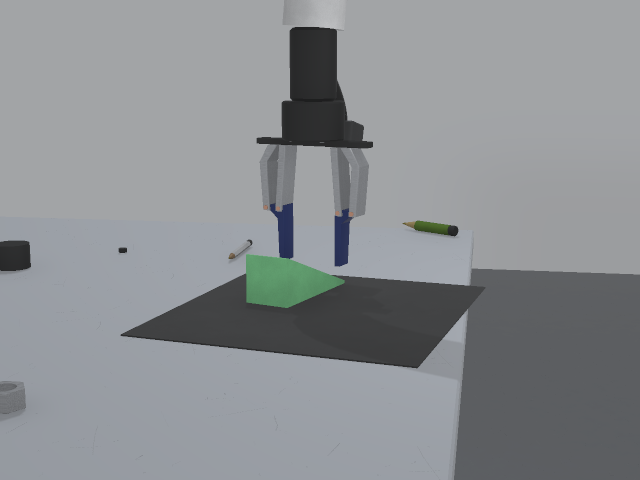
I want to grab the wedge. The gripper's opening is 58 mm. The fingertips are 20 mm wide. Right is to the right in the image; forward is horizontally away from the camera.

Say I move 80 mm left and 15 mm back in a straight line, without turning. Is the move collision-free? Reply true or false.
false
